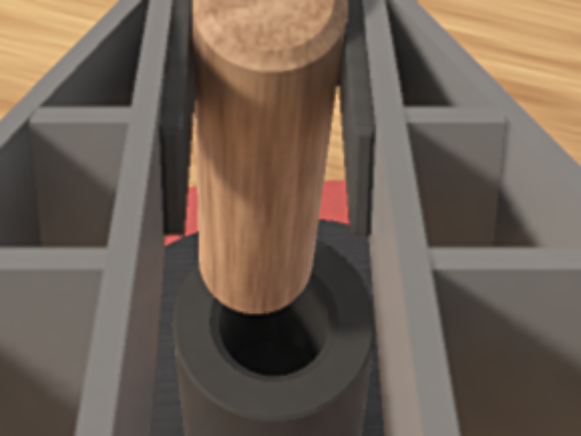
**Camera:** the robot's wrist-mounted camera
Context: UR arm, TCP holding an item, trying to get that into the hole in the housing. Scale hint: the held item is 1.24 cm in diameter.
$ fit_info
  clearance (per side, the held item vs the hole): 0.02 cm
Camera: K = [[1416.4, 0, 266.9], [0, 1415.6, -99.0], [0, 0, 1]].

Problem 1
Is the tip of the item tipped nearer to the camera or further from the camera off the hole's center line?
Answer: further
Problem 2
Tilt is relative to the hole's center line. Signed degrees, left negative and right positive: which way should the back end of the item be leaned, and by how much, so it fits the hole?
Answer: -2°
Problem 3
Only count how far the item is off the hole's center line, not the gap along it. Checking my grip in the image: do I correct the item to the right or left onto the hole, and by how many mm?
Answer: Right, 2 mm
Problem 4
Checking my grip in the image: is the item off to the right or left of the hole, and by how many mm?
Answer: Left, 2 mm
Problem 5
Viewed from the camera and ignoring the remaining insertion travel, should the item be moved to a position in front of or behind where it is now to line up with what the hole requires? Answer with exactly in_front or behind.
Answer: in_front
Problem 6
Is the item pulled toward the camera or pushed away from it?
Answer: pushed
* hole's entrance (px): (273, 319)
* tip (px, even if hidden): (255, 262)
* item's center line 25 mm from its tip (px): (261, 161)
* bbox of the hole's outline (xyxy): [218, 268, 329, 372]
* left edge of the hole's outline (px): (218, 319)
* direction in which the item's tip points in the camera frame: [-0.03, 0.59, 0.81]
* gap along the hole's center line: 10 mm
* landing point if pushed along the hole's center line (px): (256, 304)
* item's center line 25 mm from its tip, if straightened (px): (254, 141)
